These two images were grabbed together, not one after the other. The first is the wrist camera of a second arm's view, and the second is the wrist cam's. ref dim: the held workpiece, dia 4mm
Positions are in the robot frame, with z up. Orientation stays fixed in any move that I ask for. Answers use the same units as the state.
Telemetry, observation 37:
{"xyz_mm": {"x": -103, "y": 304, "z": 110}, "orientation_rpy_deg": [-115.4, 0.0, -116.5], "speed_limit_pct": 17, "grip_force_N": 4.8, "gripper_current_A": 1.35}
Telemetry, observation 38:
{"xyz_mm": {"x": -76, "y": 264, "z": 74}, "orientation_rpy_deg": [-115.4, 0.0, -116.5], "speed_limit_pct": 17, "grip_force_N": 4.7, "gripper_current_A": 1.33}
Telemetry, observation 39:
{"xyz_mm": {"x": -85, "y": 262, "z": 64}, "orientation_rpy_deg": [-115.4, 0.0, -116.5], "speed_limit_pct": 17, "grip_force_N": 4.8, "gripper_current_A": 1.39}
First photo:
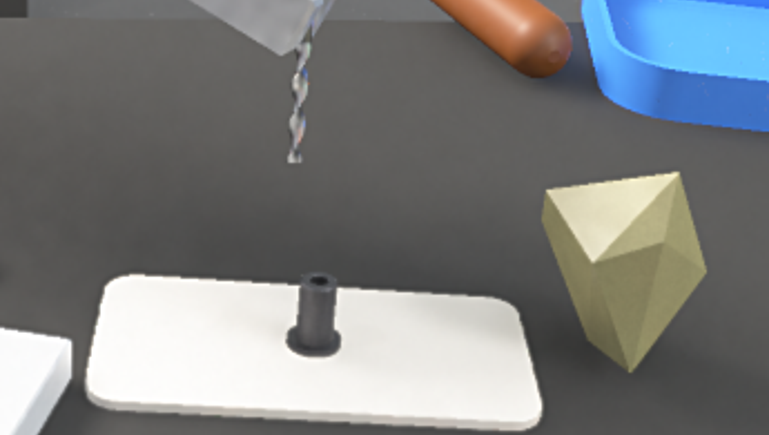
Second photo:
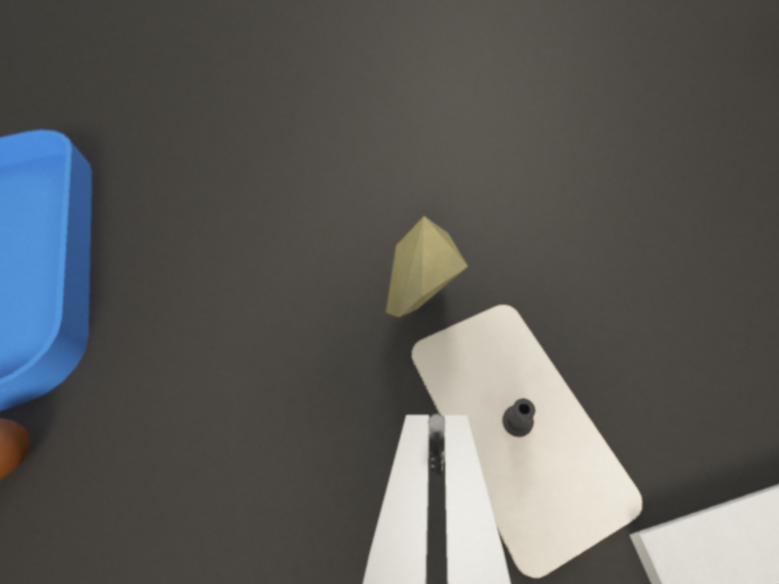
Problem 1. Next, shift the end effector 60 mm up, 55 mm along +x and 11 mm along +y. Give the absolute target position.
{"x": -30, "y": 273, "z": 124}
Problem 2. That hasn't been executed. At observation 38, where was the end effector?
{"x": -76, "y": 264, "z": 74}
